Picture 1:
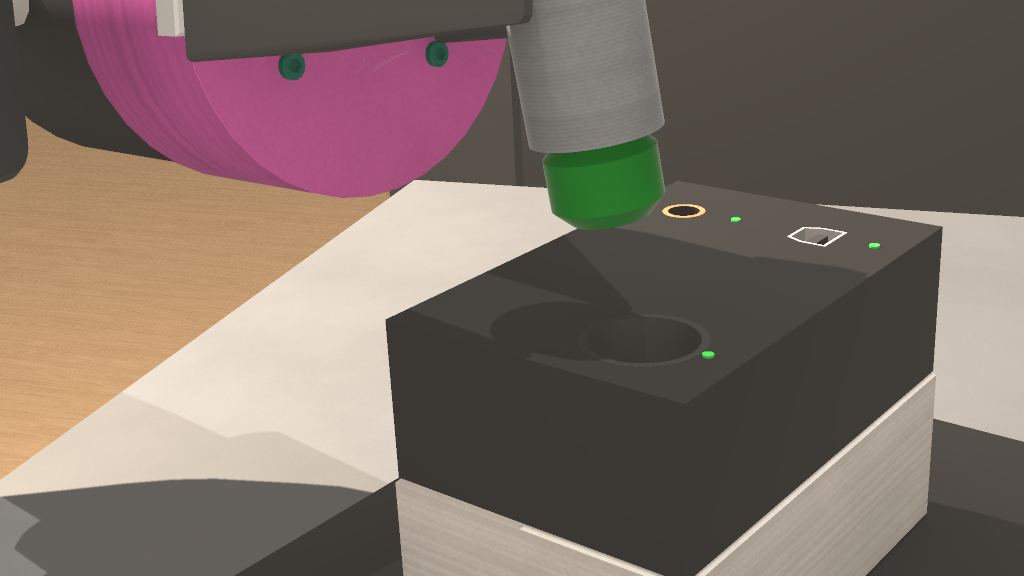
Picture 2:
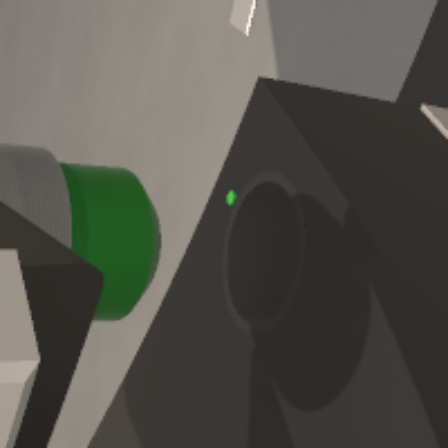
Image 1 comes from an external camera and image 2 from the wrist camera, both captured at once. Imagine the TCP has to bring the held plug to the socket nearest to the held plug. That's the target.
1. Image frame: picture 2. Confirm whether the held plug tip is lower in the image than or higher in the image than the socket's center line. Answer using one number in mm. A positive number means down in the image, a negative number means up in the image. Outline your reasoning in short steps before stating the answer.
Leading end at [132, 245], socket at [261, 252]
Gap along the axis ≈ 21.6 mm
Pushed straight in, it lands at [279, 259]
Its miss has a component of 5.2 px down in the image
Scale that way ≈ 7.54 px/mm
Offset = 5.2 / 7.54 = 0.7 mm
=> 0.7

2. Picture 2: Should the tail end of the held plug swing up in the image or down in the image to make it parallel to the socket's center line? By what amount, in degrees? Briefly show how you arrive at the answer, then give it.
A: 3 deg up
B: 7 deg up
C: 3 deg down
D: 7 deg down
Leading end at [132, 245]
10 mm back along its center line: [60, 241]
If it were straight, that would be at [56, 236]
The difference has a component of 4.5 px down in the image
At about 8.43 px/mm, that's 4.5 / 8.43 = 0.5 mm
Its tail end leans asin(0.5 / 10) = 3° that way, so its leading end points up in the image
=> A

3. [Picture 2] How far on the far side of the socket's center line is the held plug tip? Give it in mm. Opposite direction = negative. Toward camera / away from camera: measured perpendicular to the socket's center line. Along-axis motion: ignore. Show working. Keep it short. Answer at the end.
Picture 2: leading end at [132, 245], socket at [261, 252]
Picture 1: leading end at [611, 216], socket at [643, 339]
Let g be the gap along the axis, d the offset away from picture 2's camera, and s the offset downward in picture 2
s ≈ 0.7 mm
In picture 2 it looks 16.0 mm out along the axis: 0.86 g + 0.52 d = 16.0
In picture 1 it looks -5.0 mm across the axis (right is positive): 1.0 d - 0.06 s = -5.0
Solving: g = 21.6 mm, d = -5.0 mm
=> -5.0

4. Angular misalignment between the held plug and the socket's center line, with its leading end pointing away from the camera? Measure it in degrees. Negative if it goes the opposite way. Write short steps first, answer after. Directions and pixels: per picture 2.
Leading end at [132, 245]
10 mm back along its center line: [60, 241]
If it were straight, that would be at [56, 236]
The difference has a component of 3.5 px closer to the camera
At about 2.47 px/mm, that's 3.5 / 2.47 = 1.4 mm
Its tail end leans asin(1.4 / 10) = 8° that way, so its leading end points farther from the camera
=> 8
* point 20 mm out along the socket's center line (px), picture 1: [642, 226]
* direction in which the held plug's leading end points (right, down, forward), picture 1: [0.19, 0.93, 0.30]
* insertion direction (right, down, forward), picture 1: [0.05, 0.93, 0.36]
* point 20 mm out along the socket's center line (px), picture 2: [130, 239]
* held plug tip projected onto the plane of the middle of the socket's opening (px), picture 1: [613, 338]

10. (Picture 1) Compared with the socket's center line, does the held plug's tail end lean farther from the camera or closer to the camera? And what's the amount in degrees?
farther, 3 deg

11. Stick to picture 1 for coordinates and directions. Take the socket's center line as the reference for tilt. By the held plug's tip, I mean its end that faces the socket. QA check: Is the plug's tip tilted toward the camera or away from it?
The tip is tilted 3° toward the camera.
